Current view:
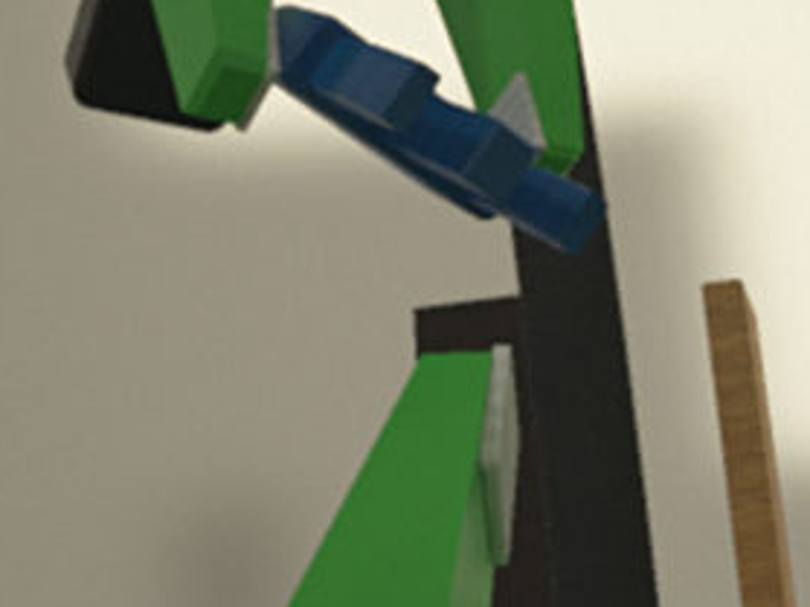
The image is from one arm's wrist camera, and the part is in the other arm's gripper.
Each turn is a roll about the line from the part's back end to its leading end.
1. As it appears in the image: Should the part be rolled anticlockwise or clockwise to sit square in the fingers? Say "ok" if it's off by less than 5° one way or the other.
Anticlockwise

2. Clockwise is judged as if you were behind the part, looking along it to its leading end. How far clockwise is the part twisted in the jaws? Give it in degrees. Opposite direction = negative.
-19

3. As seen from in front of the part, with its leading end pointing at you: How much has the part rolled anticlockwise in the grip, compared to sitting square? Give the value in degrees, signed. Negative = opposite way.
-19
